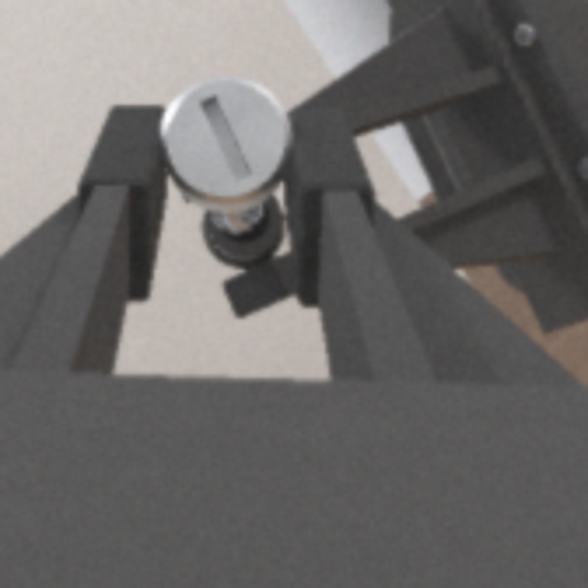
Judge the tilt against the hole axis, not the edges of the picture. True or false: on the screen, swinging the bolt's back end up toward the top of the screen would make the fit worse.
True
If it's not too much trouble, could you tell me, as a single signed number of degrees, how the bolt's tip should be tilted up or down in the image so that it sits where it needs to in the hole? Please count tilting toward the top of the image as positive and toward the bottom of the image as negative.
+7°
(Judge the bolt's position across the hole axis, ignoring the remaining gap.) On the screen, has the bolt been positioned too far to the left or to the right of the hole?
It has been positioned too far to the left.
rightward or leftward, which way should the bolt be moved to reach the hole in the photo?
rightward
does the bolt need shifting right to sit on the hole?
yes
